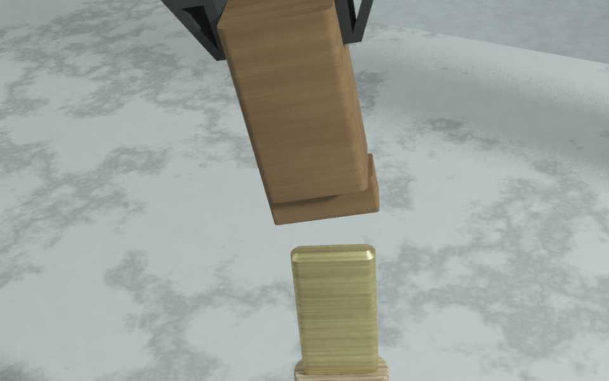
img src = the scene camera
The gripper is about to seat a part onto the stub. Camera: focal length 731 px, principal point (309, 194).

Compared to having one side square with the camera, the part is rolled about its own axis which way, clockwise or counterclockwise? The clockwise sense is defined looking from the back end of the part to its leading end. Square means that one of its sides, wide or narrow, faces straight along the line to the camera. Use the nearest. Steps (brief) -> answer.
Across its leading end, its midline runs from (276, 213) to (379, 199)
Square to the camera, that would run from (276, 219) to (378, 194)
So it's rolled about 10° clockwise
Answer: clockwise
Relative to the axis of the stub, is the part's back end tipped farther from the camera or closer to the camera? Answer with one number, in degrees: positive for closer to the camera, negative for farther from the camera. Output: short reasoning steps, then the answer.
If it were straight, the part would be seen about 54° from end-on
It's seen about 55° from end-on
Its back end leans 55 - 54 = 1° farther from the camera, so its leading end points closer to the camera
Answer: -1
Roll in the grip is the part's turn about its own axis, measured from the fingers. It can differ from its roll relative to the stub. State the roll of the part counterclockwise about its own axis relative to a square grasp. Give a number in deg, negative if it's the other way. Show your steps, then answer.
Across its leading end, its midline runs from (276, 213) to (379, 199)
Square in the fingers, that would run from (277, 210) to (379, 202)
So it's rolled about 6° counterclockwise
Answer: 6
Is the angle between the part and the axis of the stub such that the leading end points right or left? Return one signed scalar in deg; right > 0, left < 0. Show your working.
Leading end at (327, 206)
50 mm back along its center line: (287, 40)
If it were straight, that would be at (315, 37)
The difference has a component of 27.6 px left
At about 4.17 px/mm, that's 27.6 / 4.17 = 6.6 mm
Its back end leans asin(6.6 / 50) = 8° that way, so its leading end points right
Answer: 8
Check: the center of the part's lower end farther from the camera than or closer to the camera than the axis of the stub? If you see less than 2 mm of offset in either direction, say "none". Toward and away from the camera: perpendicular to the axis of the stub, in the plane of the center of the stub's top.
farther
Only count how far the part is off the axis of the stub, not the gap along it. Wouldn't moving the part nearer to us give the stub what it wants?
Yes
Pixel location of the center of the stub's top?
(332, 248)
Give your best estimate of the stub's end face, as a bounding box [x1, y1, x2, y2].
[296, 243, 369, 253]
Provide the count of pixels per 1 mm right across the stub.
3.5
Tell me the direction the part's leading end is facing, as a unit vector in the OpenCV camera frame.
[0.20, 0.81, 0.55]
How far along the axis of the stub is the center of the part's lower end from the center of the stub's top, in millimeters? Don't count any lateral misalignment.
12.2 mm
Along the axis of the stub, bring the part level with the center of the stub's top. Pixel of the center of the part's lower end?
(329, 241)
